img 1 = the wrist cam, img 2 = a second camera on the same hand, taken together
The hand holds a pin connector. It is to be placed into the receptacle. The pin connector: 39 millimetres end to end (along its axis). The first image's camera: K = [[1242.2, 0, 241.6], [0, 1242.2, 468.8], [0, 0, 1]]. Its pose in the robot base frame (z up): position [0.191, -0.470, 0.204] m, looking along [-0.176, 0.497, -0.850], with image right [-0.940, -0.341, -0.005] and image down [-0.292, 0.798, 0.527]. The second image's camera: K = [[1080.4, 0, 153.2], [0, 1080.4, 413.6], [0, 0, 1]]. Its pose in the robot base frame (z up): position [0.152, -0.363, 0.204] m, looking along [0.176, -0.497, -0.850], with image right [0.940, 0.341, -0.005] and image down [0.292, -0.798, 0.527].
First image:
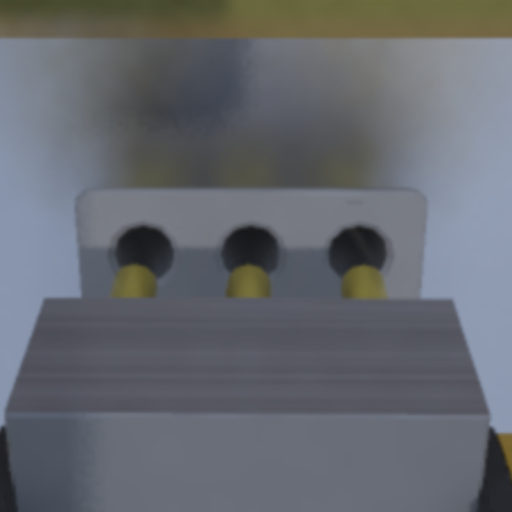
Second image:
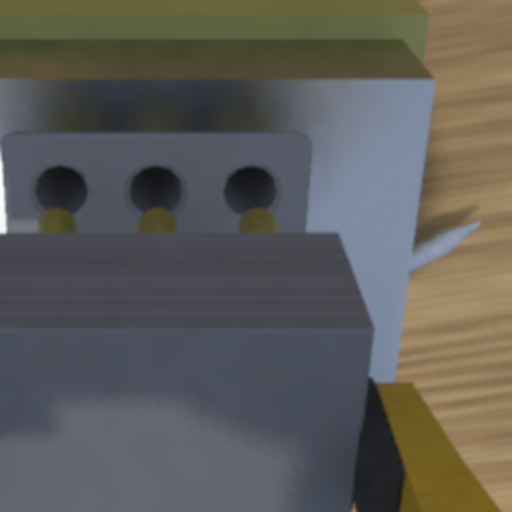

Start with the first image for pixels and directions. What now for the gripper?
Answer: It's lined up and straight, so slide it straight in.
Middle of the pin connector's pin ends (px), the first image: [248, 337]
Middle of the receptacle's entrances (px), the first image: [250, 305]
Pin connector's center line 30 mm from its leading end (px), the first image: [247, 487]
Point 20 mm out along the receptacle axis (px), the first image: [250, 387]
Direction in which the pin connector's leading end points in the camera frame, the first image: [0.01, -0.53, 0.85]
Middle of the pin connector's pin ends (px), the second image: [157, 272]
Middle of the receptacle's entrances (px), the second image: [155, 237]
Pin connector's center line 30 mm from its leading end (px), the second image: [157, 398]
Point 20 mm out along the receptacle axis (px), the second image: [155, 305]
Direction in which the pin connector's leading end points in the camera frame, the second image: [0.00, -0.53, 0.85]
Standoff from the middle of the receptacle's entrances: 10 mm
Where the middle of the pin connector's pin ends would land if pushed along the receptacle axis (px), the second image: [157, 241]
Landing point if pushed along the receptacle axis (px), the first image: [248, 300]
